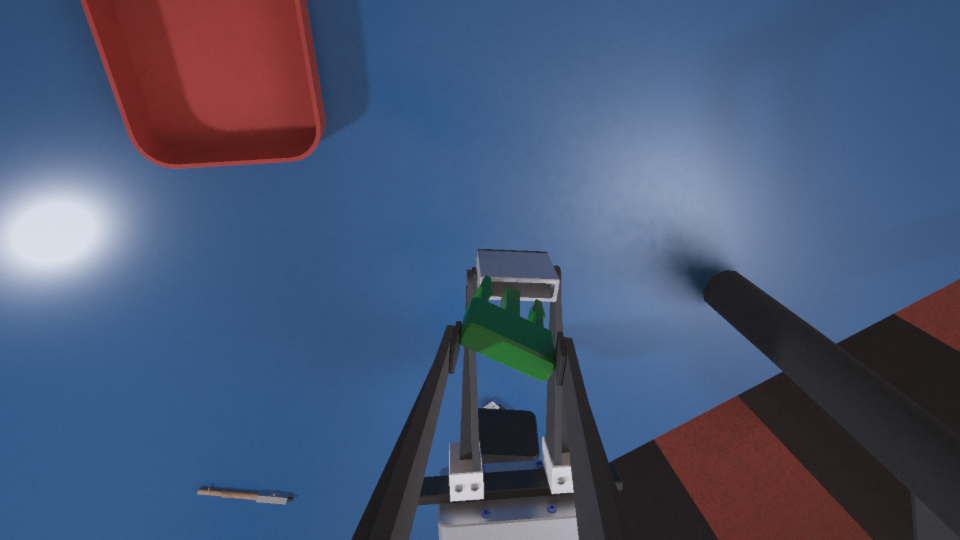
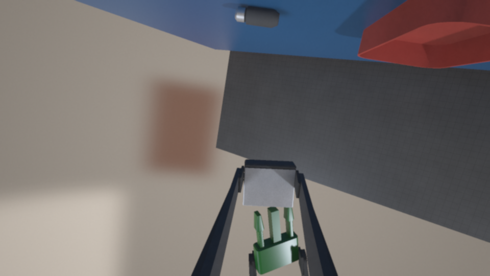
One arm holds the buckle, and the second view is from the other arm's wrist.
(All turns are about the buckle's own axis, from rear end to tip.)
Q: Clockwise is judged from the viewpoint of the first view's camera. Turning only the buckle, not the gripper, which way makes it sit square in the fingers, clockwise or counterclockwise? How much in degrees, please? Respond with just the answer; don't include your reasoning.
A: counterclockwise, 20.8°
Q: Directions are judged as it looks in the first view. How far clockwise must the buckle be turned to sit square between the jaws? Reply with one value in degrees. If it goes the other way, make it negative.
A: -20.8
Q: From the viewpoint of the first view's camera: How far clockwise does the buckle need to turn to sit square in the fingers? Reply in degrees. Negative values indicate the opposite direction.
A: -20.8
